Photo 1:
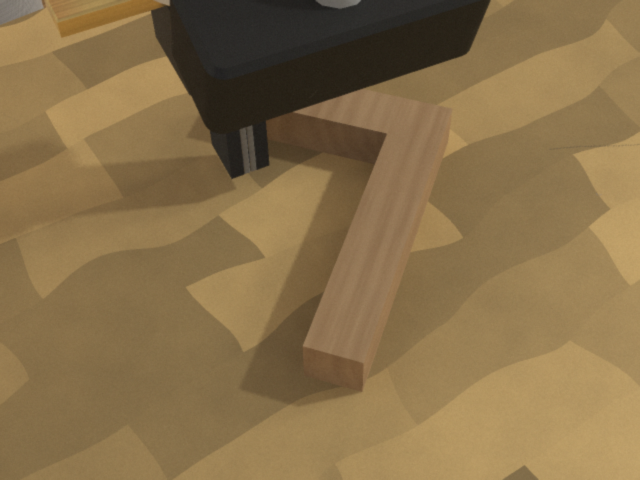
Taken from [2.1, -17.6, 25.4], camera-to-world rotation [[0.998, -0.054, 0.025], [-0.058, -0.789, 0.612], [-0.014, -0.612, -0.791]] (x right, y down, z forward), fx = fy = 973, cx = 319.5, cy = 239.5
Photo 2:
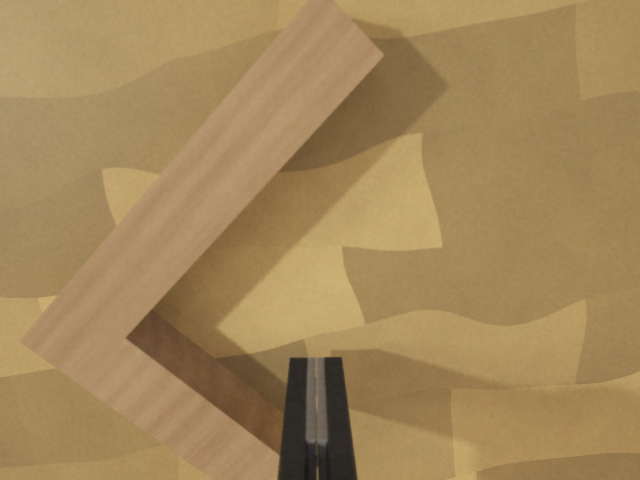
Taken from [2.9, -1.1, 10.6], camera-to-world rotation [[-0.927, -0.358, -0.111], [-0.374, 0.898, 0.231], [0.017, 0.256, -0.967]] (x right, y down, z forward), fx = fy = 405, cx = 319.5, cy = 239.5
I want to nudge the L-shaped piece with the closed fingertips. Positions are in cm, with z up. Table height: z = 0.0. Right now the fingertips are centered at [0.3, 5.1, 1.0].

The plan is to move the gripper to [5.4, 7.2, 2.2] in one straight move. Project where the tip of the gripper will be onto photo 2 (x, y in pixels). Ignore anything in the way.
[90, 422]

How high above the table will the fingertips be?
2.2 cm

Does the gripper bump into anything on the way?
Yes.
